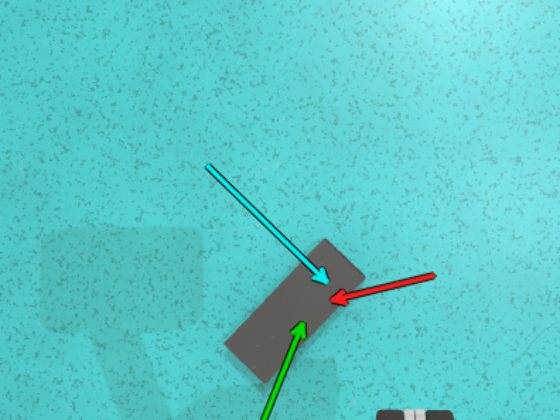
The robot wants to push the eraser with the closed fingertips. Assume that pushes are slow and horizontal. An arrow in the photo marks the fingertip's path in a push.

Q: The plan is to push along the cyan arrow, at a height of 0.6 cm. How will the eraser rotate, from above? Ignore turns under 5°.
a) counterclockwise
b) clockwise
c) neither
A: b
